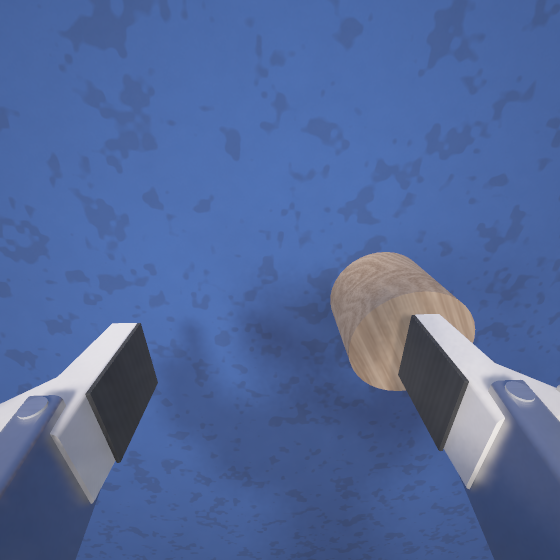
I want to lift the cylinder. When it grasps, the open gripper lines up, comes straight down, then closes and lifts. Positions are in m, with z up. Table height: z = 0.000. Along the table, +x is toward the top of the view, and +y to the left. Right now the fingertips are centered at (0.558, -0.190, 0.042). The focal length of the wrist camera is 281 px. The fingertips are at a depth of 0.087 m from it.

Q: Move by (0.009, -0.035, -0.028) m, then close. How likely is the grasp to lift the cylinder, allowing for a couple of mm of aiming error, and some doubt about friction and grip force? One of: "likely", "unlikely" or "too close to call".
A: likely
